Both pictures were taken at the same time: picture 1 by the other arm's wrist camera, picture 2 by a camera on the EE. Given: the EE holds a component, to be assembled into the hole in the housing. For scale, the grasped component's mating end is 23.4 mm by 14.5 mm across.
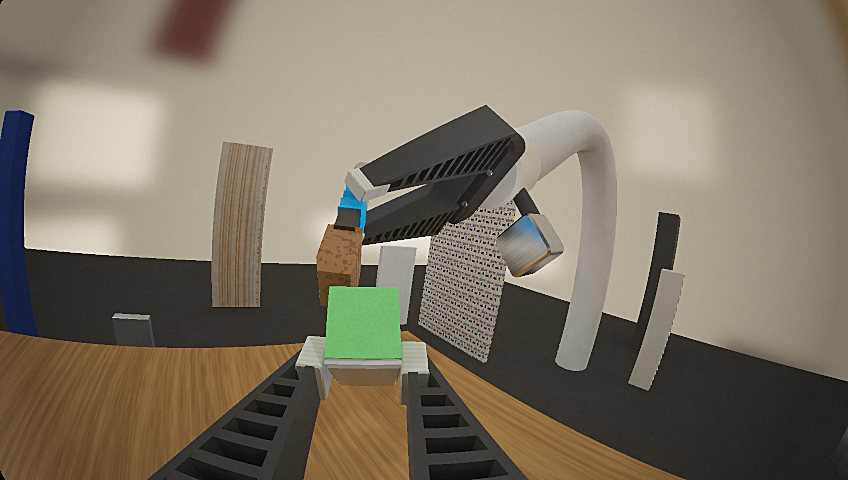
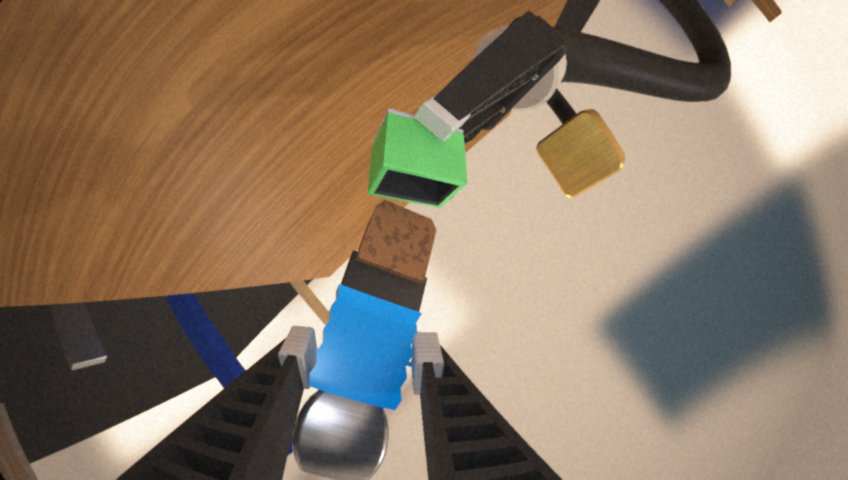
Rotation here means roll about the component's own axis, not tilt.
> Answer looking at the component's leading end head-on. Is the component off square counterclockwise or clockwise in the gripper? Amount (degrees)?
counterclockwise, 16°

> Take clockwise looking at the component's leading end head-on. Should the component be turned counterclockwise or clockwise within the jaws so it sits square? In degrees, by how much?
clockwise, 16°
